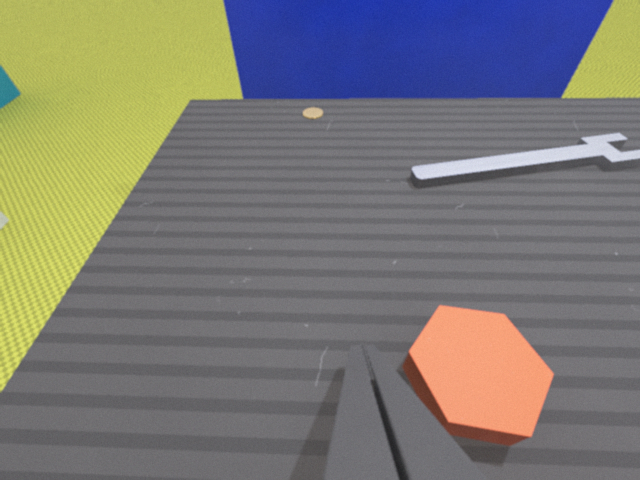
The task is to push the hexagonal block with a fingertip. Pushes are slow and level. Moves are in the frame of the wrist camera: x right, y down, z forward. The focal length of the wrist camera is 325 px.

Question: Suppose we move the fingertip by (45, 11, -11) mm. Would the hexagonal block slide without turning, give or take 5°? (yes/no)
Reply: no

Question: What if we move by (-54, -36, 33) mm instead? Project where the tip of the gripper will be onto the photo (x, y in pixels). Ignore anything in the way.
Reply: (256, 270)
